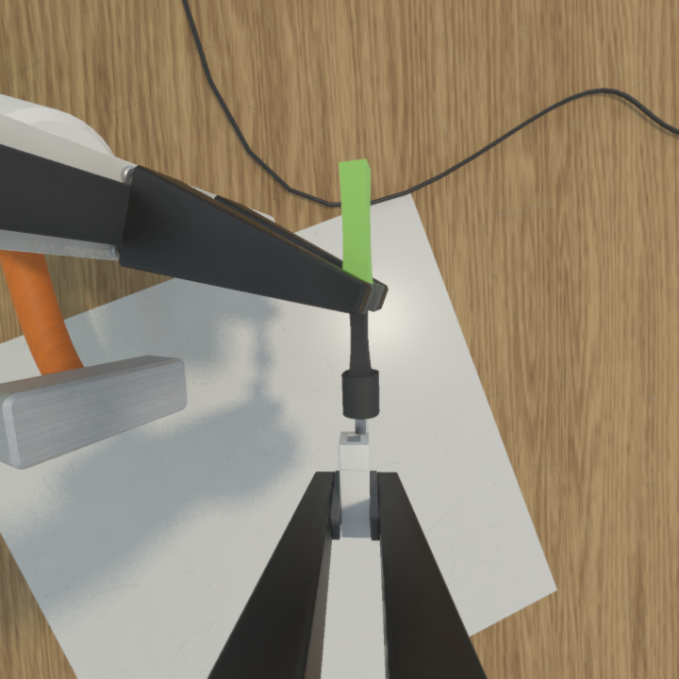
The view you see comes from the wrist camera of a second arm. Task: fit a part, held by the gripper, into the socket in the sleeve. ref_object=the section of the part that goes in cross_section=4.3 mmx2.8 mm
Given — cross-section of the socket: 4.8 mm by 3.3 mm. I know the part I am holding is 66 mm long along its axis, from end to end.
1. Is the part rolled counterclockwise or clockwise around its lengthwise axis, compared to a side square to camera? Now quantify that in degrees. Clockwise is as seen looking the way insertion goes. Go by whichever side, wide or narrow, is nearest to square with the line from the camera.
Can't tell exactly from this view: somewhere between 18.0° clockwise and 10.0° counterclockwise. A closer look or another angle would help.
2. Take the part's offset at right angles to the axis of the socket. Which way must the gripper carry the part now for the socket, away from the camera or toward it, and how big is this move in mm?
Toward the camera, 3 mm.
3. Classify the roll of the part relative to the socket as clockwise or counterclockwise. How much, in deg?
Unclear from this view: somewhere between 22.0° clockwise and 7.0° counterclockwise. A closer look or another angle would help.
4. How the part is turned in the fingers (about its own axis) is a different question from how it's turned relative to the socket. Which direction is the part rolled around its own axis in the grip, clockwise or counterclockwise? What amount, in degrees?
Hard to tell from this view: probably between 4.0° counterclockwise and 32.0° counterclockwise. I'd look again from closer, or from another side.
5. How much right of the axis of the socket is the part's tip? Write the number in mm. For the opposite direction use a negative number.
2
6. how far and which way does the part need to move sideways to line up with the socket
2 mm left
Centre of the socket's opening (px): [354, 437]
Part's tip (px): [362, 431]
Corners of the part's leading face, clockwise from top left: [358, 428], [368, 428], [366, 434], [355, 434]
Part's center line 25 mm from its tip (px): [359, 335]
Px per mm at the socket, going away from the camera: 1.6
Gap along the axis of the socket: 0 mm
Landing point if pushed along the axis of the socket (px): [362, 432]
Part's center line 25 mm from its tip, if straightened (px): [359, 335]
